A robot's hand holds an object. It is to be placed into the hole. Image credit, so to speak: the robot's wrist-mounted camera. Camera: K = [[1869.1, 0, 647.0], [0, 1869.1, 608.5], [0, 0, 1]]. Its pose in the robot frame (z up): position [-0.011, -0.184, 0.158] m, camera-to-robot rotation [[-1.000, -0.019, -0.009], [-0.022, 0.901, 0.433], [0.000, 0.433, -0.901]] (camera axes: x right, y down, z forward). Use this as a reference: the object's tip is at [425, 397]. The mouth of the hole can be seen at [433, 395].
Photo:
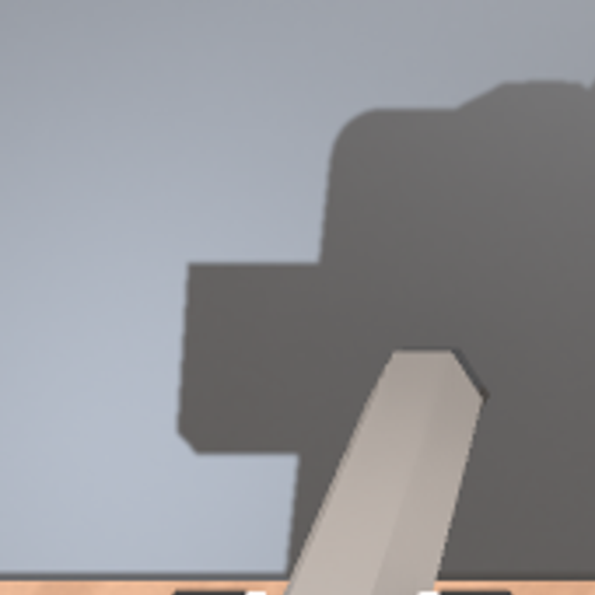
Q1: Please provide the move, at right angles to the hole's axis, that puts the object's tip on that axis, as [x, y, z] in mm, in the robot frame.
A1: [0.0, 1.6, 0.0]
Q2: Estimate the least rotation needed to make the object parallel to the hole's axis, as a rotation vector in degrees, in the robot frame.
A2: [-1, 0, 0]
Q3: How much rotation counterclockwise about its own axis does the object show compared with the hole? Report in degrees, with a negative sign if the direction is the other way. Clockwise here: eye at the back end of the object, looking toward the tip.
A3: 0
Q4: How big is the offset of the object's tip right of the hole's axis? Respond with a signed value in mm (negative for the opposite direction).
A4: -0.5
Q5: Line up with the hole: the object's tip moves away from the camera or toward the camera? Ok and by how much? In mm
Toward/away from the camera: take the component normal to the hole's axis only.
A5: away, 1.5 mm
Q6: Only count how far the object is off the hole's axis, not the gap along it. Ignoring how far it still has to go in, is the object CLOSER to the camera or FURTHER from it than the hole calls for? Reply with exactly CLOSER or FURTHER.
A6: CLOSER
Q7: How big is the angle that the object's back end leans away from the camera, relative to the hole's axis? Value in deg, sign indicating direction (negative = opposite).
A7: -1
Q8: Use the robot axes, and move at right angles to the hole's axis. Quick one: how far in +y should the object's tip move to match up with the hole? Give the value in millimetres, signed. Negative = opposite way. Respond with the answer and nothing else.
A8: 1.6
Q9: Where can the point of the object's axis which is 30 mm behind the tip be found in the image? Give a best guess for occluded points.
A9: [371, 553]
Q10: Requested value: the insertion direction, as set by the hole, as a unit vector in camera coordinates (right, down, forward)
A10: [0.00, -0.43, 0.90]
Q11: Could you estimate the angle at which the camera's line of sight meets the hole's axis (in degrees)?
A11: 20°
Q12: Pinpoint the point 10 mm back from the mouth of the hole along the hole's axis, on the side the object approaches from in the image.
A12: [419, 440]
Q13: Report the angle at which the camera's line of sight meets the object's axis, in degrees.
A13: 19°
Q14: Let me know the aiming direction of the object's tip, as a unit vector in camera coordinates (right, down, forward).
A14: [0.00, -0.42, 0.91]
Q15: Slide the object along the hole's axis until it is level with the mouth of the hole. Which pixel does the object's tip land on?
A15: [433, 375]
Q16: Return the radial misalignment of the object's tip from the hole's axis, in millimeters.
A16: 1.6 mm
